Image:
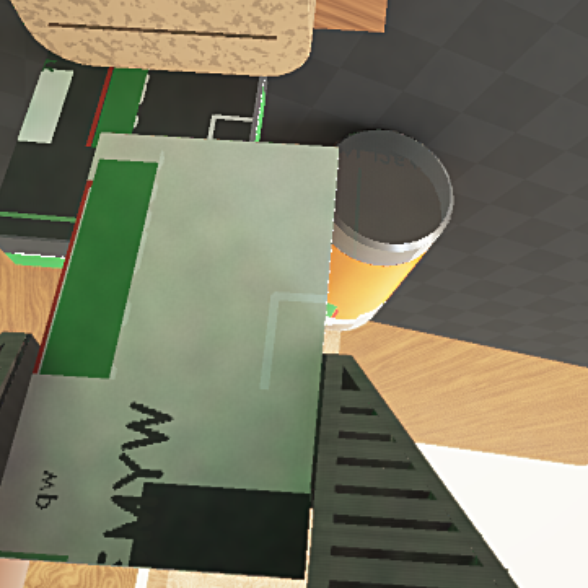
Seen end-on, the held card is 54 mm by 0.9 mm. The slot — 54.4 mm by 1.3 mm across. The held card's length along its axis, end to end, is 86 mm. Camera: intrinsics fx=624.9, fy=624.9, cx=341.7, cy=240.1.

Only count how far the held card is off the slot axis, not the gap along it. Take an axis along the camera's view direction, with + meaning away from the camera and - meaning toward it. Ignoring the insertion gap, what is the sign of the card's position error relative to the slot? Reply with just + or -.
+

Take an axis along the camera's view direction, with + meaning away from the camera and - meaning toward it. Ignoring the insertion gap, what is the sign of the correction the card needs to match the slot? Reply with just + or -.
-

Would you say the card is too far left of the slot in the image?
No

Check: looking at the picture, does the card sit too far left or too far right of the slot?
Too far right
